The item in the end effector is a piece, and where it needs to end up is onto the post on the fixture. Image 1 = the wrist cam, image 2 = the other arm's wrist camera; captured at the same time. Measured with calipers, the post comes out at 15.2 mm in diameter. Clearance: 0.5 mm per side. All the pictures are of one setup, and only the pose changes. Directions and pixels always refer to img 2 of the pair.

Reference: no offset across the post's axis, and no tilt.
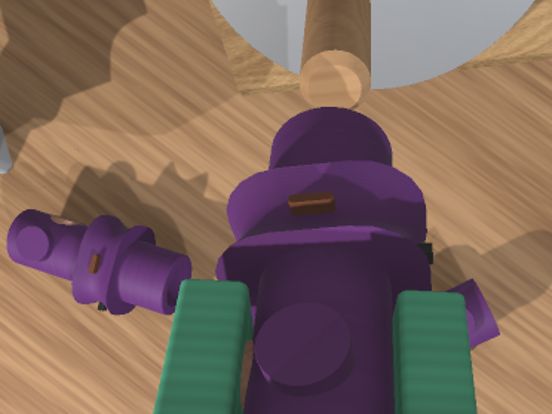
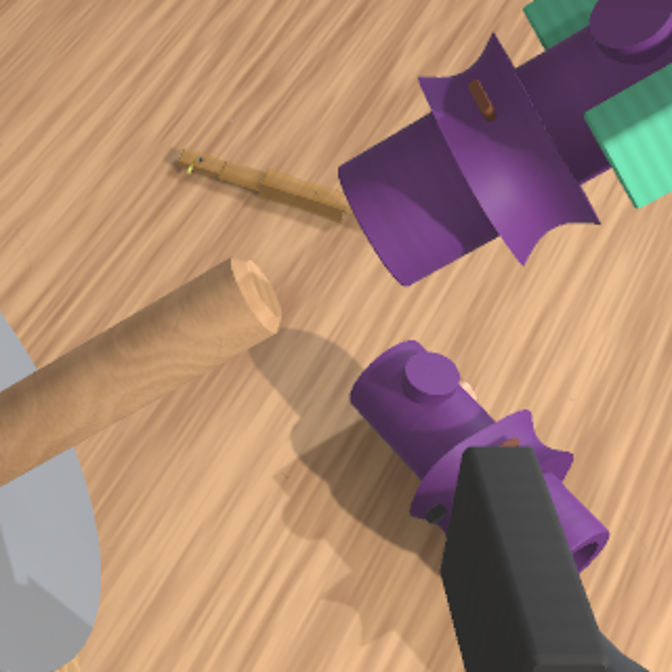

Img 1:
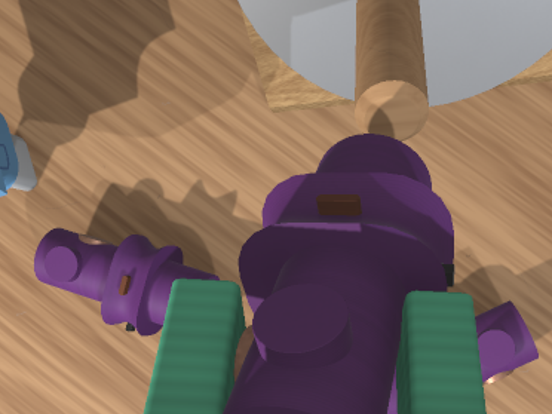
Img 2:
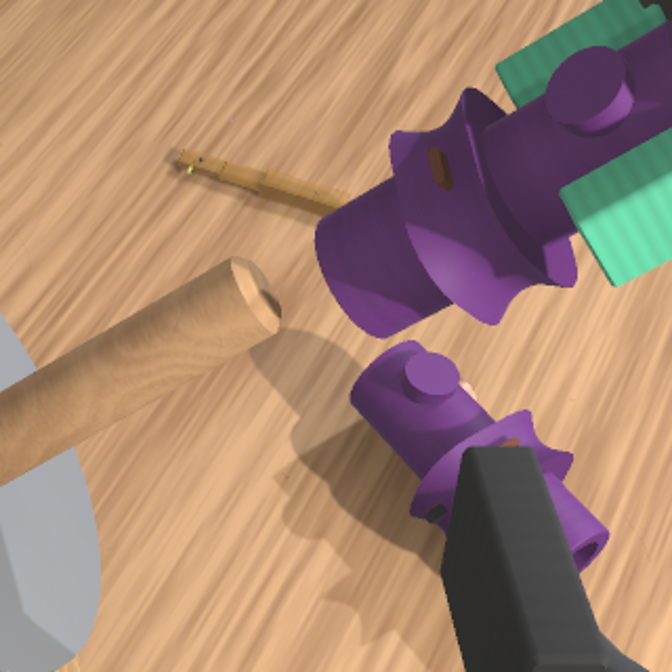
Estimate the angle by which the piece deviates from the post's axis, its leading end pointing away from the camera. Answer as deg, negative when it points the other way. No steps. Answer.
+14
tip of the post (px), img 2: (264, 288)
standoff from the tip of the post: 14.2 mm

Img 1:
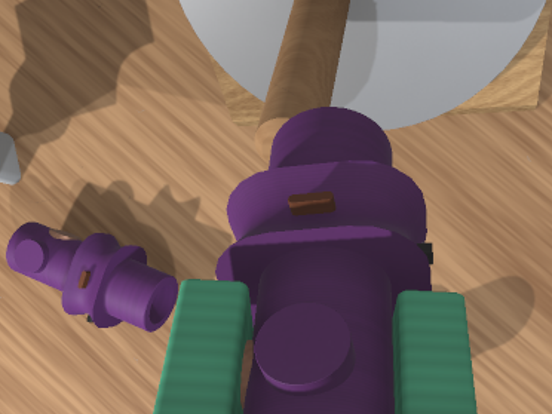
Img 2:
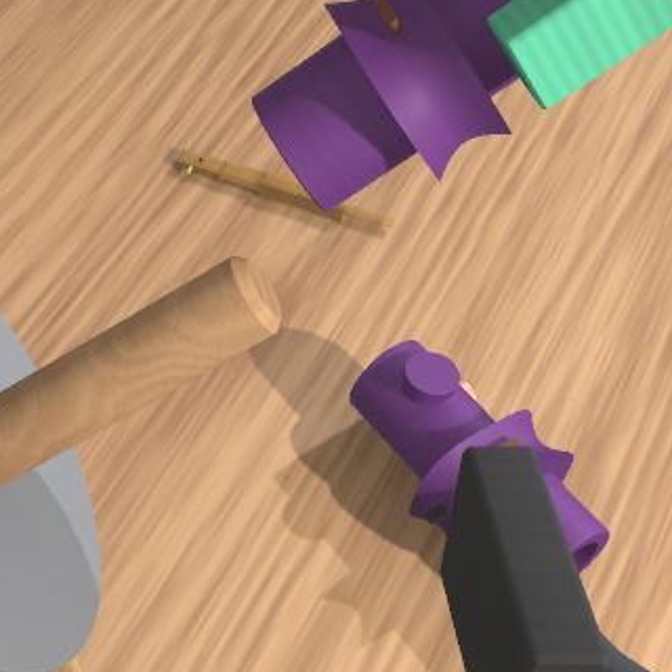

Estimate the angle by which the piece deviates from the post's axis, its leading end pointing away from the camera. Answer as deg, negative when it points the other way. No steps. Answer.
-4
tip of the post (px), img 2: (264, 288)
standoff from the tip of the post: 14.7 mm

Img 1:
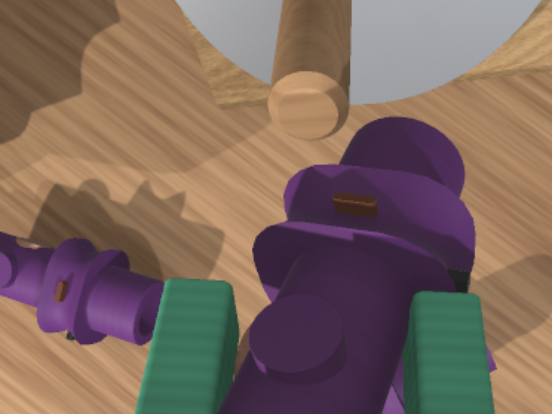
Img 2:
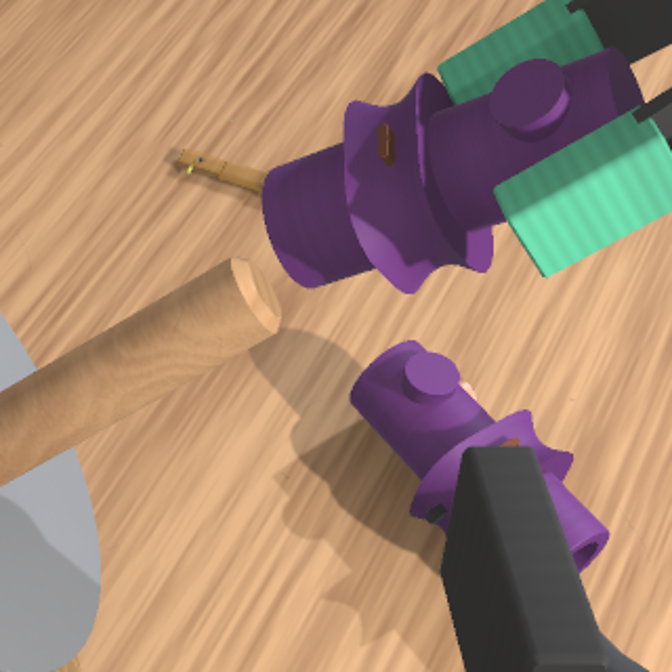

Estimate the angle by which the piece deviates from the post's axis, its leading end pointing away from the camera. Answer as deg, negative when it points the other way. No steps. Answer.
+14
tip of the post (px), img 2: (264, 288)
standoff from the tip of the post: 6.0 mm
